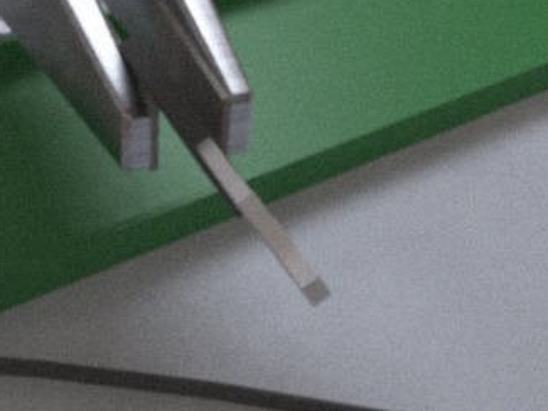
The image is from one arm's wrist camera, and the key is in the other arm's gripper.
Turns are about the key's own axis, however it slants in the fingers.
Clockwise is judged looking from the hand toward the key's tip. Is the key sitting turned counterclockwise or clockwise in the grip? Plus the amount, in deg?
Clockwise, 30 degrees
